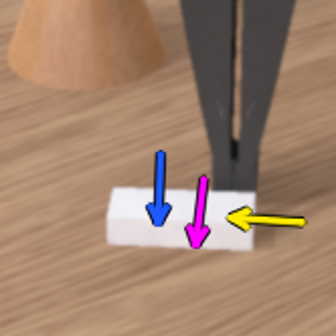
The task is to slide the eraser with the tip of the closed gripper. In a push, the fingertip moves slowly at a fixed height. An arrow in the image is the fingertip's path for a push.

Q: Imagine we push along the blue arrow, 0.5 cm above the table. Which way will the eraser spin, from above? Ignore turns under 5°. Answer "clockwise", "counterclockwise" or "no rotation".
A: counterclockwise
